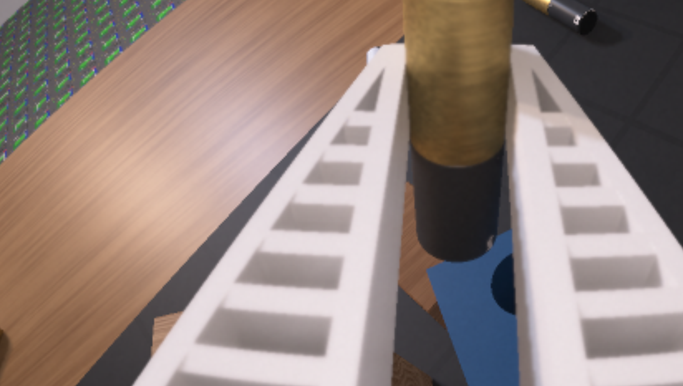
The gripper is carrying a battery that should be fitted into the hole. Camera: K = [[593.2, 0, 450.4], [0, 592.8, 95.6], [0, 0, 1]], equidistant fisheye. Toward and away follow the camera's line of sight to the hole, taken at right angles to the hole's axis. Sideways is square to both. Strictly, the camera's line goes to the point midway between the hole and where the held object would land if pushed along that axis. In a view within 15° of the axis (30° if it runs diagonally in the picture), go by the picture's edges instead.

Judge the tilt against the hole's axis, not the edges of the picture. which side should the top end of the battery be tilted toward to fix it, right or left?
left

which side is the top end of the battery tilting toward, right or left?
right

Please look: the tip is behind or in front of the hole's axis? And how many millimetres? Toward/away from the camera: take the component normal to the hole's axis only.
1.9 mm in front

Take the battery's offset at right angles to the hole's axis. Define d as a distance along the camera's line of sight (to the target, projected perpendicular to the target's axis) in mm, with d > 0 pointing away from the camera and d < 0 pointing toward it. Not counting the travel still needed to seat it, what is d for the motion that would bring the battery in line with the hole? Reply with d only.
1.9

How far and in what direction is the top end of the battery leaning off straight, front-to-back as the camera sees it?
2° away from the camera

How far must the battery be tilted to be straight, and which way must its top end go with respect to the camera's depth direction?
2 degrees, top end toward the camera

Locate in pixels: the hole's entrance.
(526,281)

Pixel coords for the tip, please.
(456,231)

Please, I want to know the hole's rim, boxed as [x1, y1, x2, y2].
[490, 248, 563, 315]

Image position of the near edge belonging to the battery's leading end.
(474,260)

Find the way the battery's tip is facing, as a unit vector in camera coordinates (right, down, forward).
[0.00, 0.79, 0.61]

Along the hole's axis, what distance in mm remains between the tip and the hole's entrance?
36.8 mm

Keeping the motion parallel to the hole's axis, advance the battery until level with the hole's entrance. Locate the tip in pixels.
(506,302)

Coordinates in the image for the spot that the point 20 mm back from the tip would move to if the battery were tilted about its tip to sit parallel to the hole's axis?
(415,172)

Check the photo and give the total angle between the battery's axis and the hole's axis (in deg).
21
